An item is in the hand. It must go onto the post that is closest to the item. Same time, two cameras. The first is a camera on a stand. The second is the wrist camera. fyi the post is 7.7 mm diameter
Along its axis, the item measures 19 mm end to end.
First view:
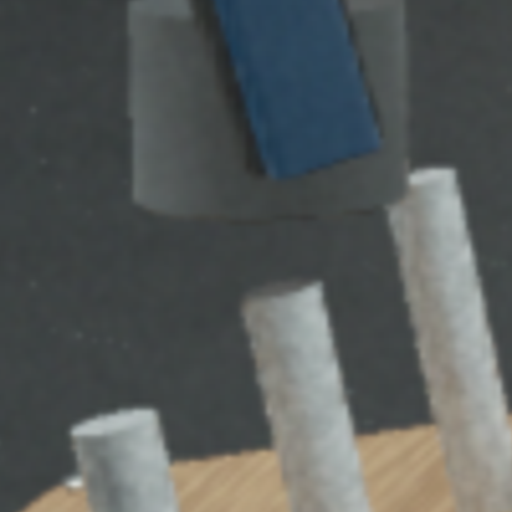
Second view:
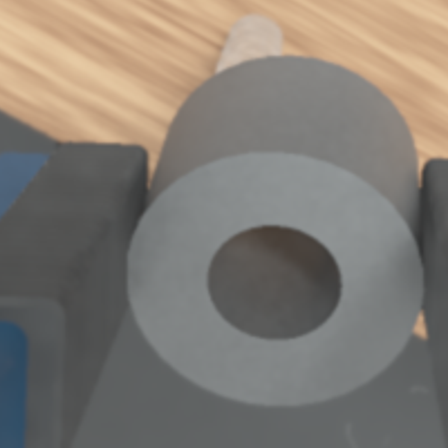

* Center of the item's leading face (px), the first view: (271, 198)
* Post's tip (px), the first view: (279, 289)
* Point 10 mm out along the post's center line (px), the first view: (256, 189)
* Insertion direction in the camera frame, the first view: [0.23, 0.95, 0.20]
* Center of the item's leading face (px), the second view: (290, 170)
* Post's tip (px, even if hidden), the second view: (235, 125)
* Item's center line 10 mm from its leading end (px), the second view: (282, 224)
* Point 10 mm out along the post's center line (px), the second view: (227, 156)
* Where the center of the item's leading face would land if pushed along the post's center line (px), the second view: (292, 145)
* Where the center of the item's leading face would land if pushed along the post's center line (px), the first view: (289, 275)

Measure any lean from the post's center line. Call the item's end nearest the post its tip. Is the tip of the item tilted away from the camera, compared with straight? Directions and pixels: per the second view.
No

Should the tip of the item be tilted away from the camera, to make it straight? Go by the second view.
Yes

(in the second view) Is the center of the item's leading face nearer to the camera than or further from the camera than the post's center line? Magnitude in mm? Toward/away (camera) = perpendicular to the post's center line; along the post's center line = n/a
1.2 mm further

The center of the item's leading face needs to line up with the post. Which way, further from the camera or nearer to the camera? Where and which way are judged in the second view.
Nearer
